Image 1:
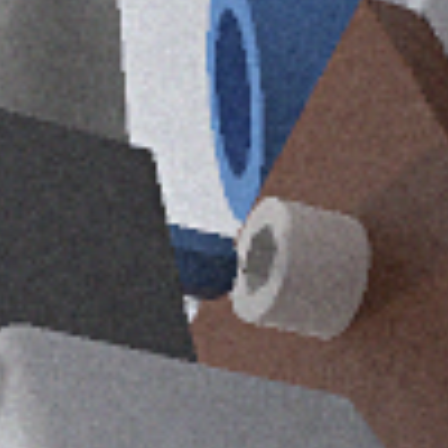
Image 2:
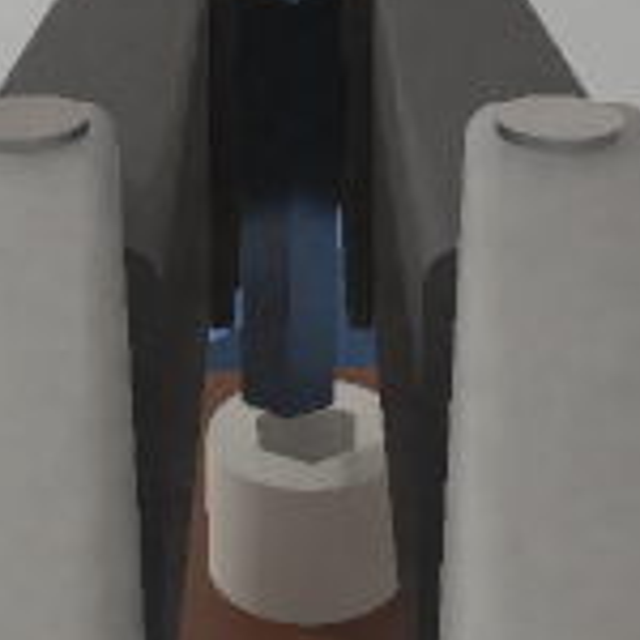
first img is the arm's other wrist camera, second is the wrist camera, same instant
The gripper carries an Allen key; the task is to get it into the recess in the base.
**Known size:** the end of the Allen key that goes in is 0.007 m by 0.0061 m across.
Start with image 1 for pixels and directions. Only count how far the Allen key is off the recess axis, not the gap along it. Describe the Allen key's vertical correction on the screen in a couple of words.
Move it up
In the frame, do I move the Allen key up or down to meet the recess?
up
